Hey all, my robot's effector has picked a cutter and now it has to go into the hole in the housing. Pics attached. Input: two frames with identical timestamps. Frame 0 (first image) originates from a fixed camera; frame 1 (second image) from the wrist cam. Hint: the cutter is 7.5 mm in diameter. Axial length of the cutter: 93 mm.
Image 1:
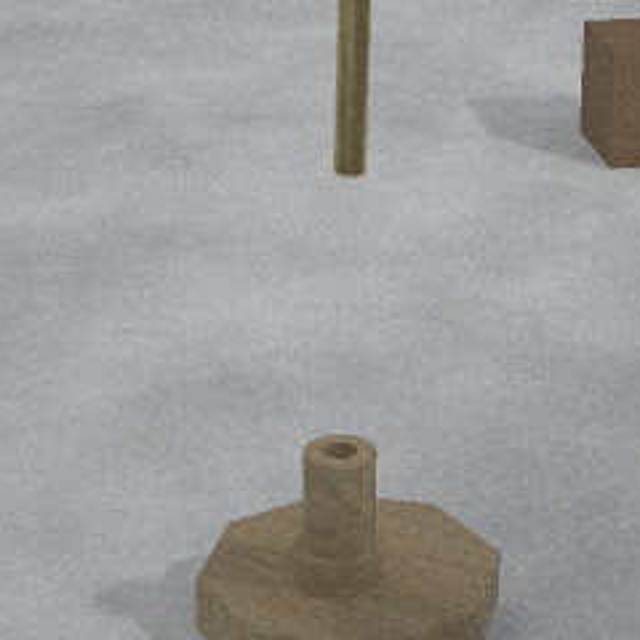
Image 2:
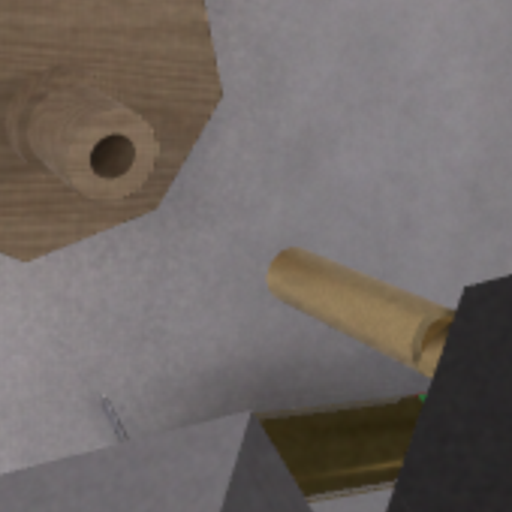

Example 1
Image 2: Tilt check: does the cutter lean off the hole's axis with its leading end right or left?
Right

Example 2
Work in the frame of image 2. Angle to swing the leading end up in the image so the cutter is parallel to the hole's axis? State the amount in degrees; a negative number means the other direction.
9

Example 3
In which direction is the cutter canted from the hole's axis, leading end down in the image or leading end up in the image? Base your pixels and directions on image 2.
Down

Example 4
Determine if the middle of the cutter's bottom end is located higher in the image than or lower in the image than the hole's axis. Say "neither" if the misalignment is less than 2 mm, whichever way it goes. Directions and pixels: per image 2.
neither

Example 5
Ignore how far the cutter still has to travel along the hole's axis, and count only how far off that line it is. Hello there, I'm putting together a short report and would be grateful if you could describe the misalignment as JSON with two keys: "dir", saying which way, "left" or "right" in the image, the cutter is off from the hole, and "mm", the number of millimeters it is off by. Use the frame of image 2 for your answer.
{"dir": "right", "mm": 1.6}
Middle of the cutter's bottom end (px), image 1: (349, 174)
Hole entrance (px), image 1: (339, 450)
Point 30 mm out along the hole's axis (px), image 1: (340, 332)
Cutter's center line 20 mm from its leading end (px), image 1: (352, 87)
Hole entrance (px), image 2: (112, 156)
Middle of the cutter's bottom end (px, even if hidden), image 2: (289, 273)
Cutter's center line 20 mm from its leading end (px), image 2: (354, 303)
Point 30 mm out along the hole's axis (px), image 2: (173, 202)
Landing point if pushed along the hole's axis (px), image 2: (121, 150)
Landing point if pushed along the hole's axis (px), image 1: (347, 450)
